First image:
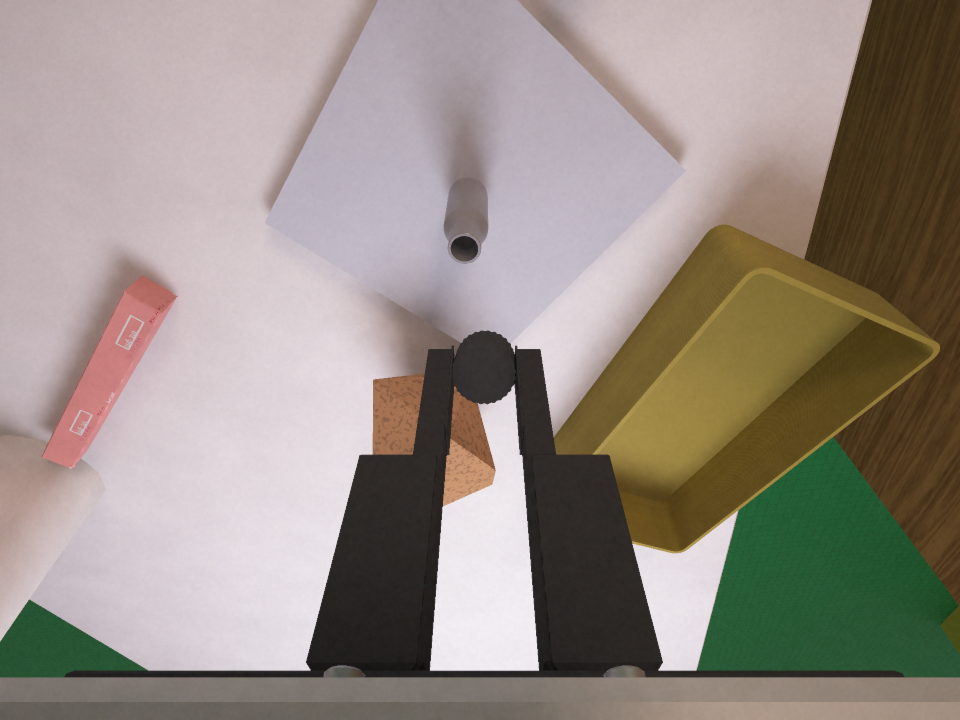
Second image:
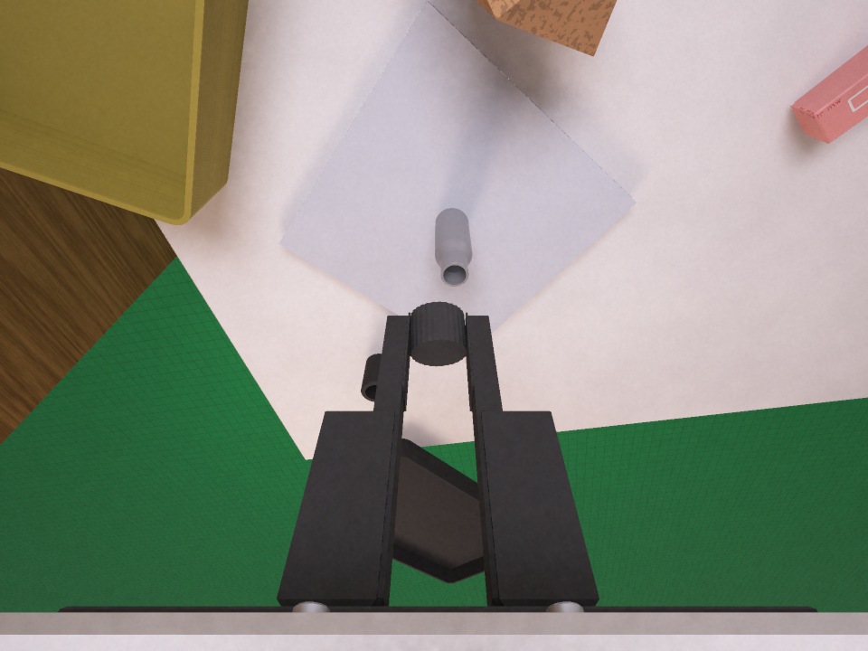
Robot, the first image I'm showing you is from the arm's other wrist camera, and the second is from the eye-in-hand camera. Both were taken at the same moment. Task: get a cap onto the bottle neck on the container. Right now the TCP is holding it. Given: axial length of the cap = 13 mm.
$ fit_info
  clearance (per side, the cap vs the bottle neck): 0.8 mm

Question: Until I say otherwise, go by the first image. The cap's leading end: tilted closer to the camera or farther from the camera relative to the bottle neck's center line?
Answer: farther
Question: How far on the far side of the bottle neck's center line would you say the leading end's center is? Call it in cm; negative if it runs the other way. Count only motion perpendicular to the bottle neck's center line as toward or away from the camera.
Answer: 1.22
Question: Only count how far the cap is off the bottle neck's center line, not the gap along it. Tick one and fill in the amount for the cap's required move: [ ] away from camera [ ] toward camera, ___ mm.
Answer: Toward camera, 12.2 mm
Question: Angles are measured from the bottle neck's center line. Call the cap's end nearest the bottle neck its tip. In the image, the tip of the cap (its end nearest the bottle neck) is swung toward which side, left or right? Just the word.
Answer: right
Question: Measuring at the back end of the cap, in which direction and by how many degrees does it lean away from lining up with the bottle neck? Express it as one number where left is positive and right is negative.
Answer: +3°
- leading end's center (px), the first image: [485, 358]
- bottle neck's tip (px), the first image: [464, 248]
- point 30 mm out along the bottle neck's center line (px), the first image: [461, 294]
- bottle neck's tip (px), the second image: [454, 275]
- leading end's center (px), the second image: [437, 317]
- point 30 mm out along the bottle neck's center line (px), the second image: [457, 319]
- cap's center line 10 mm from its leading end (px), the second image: [438, 344]
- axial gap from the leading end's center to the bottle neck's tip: 4.50 cm
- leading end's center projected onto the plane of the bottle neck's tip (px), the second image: [437, 248]
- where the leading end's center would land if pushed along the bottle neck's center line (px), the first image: [485, 280]
